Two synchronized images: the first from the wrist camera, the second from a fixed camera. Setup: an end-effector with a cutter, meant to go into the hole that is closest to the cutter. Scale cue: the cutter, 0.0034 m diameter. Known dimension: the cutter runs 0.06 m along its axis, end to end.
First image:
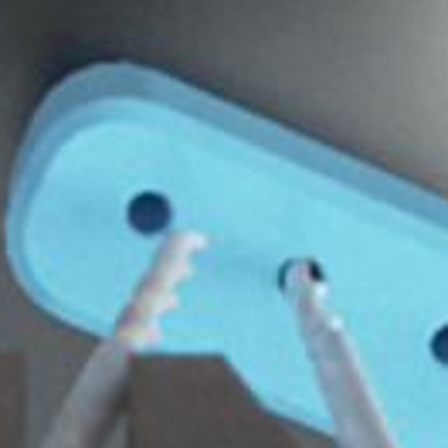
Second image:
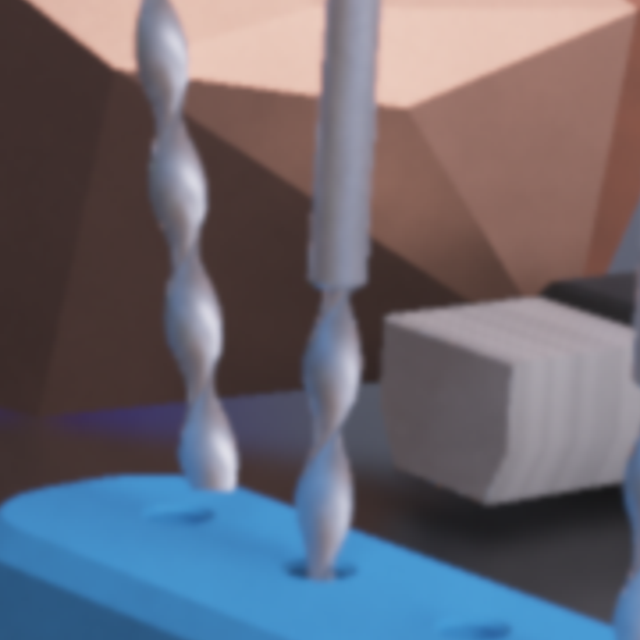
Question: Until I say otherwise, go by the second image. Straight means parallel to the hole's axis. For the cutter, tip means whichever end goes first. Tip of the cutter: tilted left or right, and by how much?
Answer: Right by 9°
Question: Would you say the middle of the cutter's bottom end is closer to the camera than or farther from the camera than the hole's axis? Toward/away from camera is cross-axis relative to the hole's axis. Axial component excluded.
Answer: closer
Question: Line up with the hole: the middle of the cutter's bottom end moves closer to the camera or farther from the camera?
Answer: farther
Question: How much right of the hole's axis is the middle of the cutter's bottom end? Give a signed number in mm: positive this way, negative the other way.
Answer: +2
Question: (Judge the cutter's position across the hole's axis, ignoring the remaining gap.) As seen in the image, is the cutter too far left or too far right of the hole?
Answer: Too far right
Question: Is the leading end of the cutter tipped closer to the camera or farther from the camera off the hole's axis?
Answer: closer
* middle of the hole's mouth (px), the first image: [148, 214]
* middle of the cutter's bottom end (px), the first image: [185, 238]
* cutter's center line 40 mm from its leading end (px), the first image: [101, 396]
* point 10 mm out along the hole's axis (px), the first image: [153, 245]
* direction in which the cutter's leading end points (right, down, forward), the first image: [0.19, -0.17, 0.97]
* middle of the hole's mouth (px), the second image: [178, 514]
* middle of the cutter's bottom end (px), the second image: [211, 488]
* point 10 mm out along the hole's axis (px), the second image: [186, 362]
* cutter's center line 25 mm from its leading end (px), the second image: [166, 96]
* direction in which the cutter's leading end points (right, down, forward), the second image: [0.09, 0.99, 0.10]
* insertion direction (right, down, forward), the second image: [-0.09, 0.98, 0.15]
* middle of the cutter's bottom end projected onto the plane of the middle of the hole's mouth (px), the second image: [209, 526]
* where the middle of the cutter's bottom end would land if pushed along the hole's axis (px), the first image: [183, 230]
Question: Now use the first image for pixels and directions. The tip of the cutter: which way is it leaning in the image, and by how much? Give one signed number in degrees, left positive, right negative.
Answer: -11°
